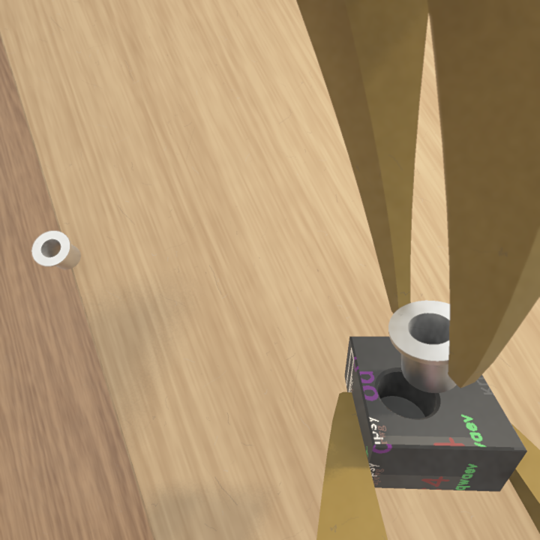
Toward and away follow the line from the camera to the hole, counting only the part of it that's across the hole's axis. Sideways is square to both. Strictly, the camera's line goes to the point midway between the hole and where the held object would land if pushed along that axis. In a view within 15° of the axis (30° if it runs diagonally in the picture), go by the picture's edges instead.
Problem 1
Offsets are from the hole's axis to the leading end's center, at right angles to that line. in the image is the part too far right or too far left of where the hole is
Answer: too far right
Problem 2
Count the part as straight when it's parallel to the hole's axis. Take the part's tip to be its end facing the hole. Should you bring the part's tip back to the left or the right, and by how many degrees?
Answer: The left, 10°
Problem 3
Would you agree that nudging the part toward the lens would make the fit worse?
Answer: No
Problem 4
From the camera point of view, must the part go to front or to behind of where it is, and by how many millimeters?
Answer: To front, 5.3 mm
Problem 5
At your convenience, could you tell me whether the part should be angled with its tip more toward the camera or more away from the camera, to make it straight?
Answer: Toward
